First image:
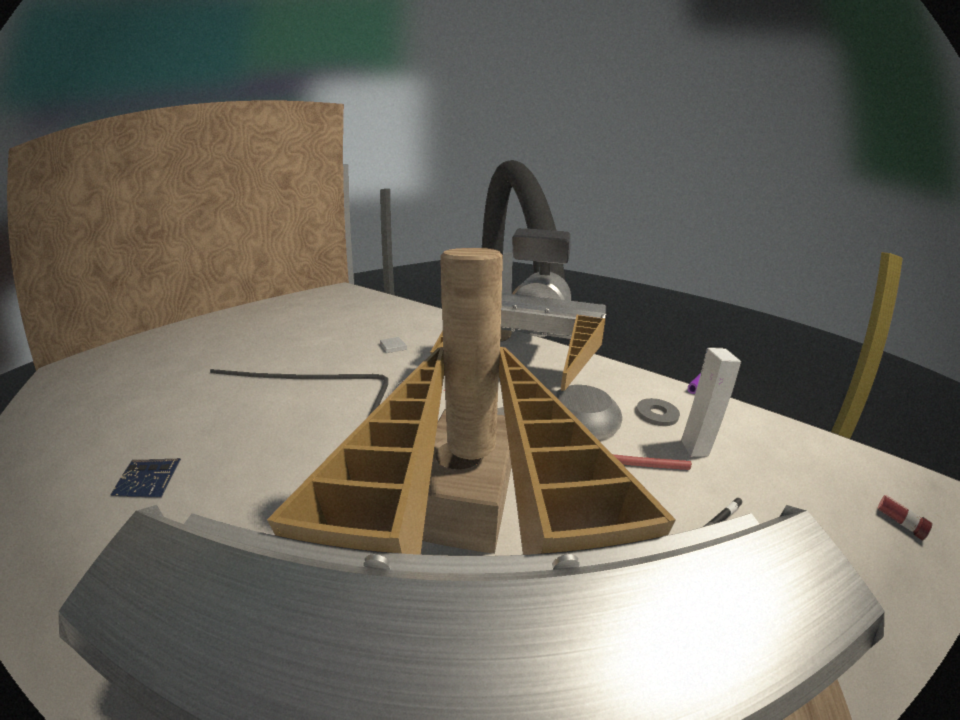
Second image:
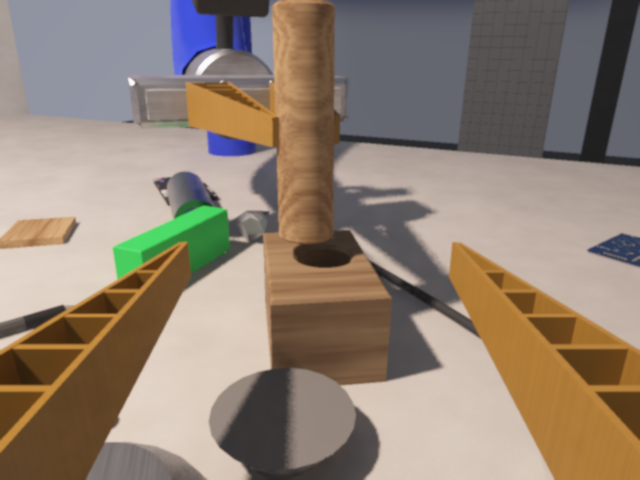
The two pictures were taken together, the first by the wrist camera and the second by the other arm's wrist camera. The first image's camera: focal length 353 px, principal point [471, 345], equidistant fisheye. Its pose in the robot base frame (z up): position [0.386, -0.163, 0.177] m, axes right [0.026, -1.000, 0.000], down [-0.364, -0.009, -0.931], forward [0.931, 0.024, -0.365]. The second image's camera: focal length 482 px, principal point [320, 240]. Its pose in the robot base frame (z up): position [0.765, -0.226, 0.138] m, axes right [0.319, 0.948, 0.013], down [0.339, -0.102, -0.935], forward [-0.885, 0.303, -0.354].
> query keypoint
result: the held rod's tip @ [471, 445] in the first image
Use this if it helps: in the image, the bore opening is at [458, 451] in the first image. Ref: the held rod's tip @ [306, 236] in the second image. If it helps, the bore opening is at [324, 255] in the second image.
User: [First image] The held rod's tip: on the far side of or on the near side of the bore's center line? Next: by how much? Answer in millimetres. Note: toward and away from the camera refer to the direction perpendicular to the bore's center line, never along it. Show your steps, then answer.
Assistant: The first image: tip at [471, 445], bore at [458, 451]
The second image: tip at [306, 236], bore at [324, 255]
Let g be the gap along the axis, d the offset away from the first image's camera, and s the offset to the right in the first image
s ≈ 7.7 mm
In the first image it looks 3.8 mm out along the axis: 0.78 g + 0.62 d - 0.01 s = 3.8
In the second image it looks 9.5 mm out along the axis: 0.92 g - 0.36 d - 0.15 s = 9.5
Solving: g = 9.4 mm, d = -5.6 mm
So: 5.6 mm to the near side
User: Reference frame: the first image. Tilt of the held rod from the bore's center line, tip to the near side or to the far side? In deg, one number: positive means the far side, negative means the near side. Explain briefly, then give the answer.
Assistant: If it were straight, the held rod would be seen about 52° from end-on
It's seen about 50° from end-on
Its top leans 52 - 50 = 2° to the near side, so its tip points to the far side
So: +2
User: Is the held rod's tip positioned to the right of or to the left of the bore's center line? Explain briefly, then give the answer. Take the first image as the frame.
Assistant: Tip at [471, 445], bore at [458, 451]
Gap along the axis ≈ 9.4 mm
Pushed straight in, it lands at [471, 457]
Its miss has a component of 13.0 px right
Scale that way ≈ 1.7 px/mm
Offset = 13.0 / 1.7 = 7.6 mm
So: right
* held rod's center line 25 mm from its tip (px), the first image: [471, 408]
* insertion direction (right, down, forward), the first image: [0.00, 0.93, 0.36]
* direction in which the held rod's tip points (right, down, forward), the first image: [0.00, 0.91, 0.40]
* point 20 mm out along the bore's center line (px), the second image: [324, 217]
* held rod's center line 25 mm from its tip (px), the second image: [305, 187]
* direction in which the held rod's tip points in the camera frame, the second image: [0.00, 0.95, 0.32]
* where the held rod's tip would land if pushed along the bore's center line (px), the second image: [306, 253]
